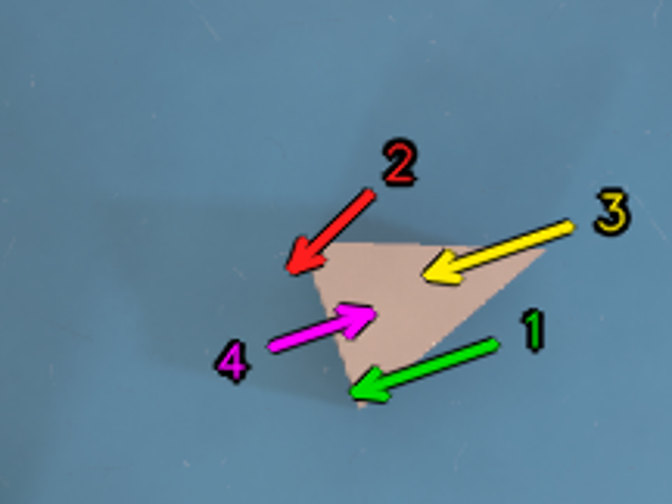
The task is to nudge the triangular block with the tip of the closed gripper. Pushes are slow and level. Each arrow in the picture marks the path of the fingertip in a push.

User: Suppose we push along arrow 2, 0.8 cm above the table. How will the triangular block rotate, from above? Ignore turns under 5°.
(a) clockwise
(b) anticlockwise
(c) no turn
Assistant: b
